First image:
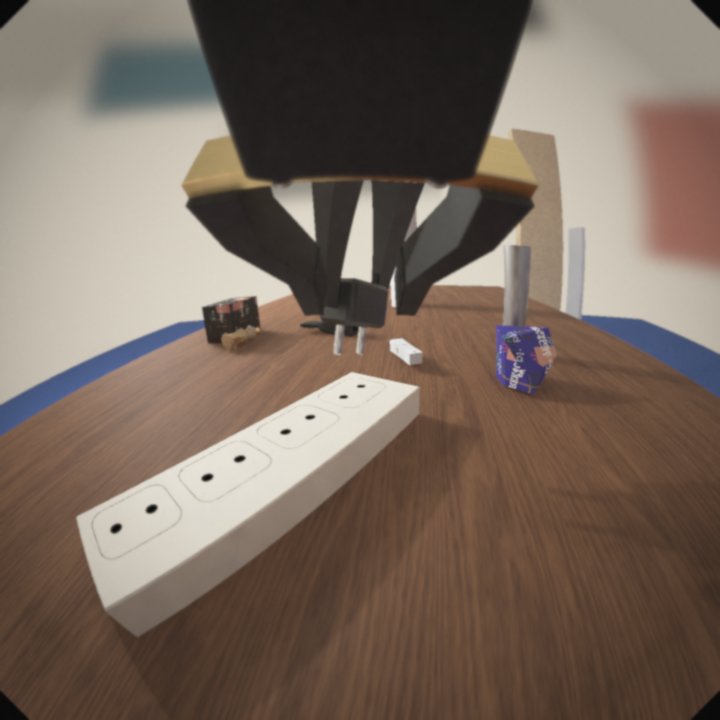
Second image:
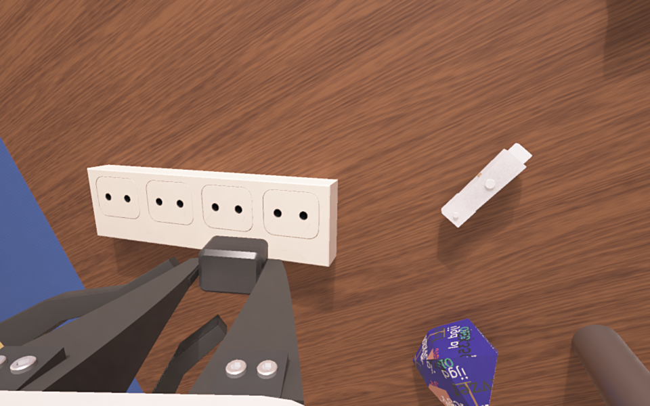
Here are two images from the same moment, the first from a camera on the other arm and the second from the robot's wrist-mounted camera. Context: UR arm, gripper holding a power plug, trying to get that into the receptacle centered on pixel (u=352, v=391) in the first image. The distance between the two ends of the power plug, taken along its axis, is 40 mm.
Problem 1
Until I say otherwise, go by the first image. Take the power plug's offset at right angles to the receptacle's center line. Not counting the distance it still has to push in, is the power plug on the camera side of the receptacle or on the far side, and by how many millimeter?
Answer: On the camera side, 20 mm.
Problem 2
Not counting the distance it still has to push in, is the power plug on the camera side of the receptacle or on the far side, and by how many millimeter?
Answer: On the camera side, 20 mm.
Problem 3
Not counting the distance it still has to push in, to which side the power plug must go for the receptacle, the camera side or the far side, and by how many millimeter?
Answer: To the far side, 20 mm.
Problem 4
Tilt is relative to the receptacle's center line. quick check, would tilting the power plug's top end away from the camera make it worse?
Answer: yes
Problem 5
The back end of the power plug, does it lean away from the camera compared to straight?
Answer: Yes
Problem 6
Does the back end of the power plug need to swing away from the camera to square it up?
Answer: No
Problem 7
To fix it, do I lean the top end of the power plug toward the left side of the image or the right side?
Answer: Left side
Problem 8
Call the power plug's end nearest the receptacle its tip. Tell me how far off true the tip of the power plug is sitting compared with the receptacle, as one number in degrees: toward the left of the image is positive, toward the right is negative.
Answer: 11°
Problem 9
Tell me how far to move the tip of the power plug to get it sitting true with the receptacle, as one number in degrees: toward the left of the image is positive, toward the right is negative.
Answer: -11°
